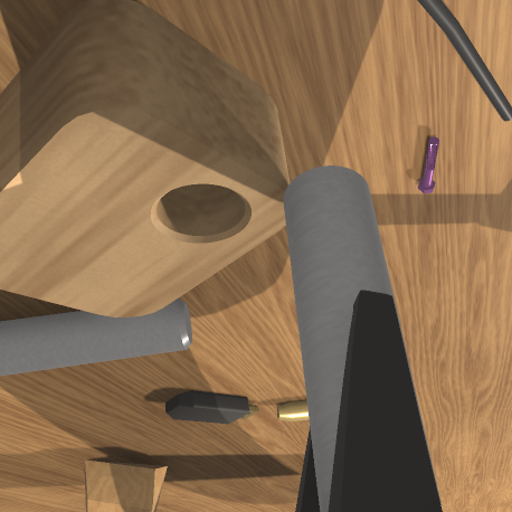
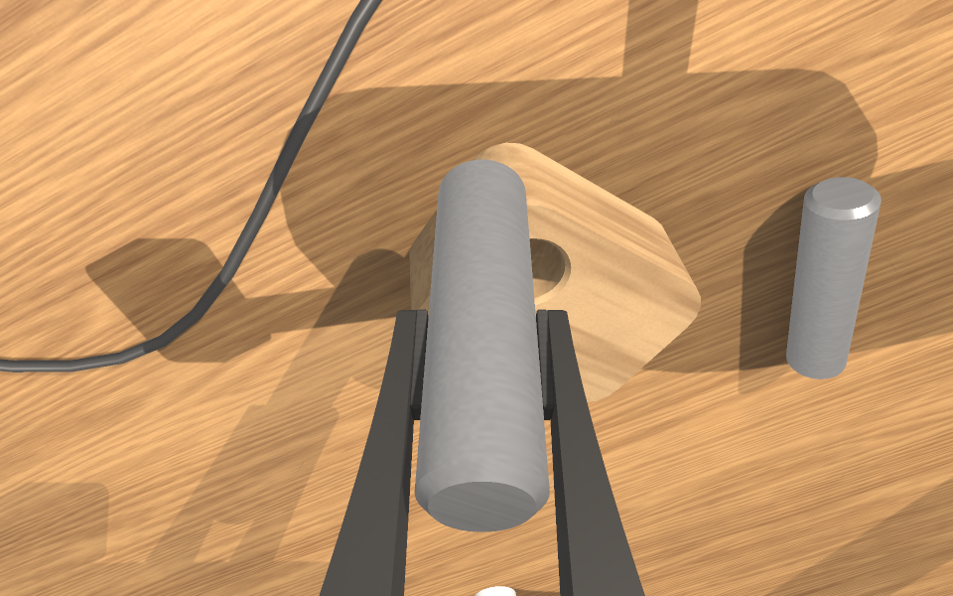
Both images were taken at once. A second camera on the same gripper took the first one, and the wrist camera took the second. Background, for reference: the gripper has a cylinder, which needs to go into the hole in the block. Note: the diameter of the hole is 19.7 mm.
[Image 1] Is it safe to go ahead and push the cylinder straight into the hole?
Not yet. Tilt the cylinder's tail end 2° right and 7° to the far side, pivoting on its tip. Shift the cylinder 28.0 mm left and 4.6 mm to the far side. Then guide it straight in.
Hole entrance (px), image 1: [202, 215]
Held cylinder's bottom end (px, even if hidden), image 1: [325, 192]
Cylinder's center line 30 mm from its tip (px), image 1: [344, 301]
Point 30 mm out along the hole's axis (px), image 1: [213, 335]
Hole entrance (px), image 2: [527, 274]
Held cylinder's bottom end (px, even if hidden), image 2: [482, 191]
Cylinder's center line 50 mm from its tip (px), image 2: [482, 370]
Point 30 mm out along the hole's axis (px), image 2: [550, 362]
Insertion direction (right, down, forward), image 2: [-0.11, -0.66, 0.75]
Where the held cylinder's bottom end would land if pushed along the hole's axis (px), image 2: [481, 188]
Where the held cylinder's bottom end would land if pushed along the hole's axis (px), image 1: [324, 188]
